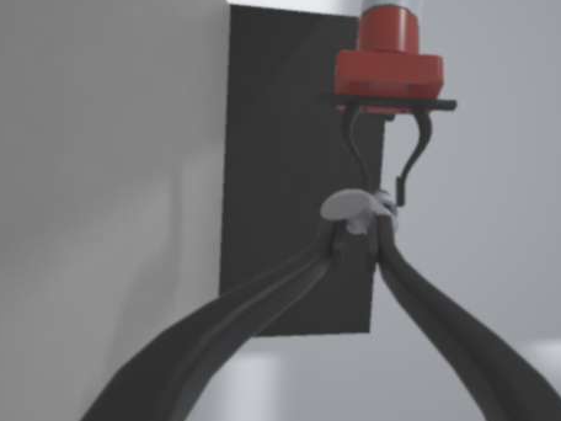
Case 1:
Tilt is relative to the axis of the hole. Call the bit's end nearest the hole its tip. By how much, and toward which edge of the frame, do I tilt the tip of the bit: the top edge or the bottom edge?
15° toward the top edge

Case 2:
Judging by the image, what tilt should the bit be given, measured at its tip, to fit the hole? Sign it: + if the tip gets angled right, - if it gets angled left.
-8°

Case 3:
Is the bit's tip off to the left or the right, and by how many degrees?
The right, 8°

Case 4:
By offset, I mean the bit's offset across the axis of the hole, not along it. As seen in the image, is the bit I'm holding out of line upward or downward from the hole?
upward
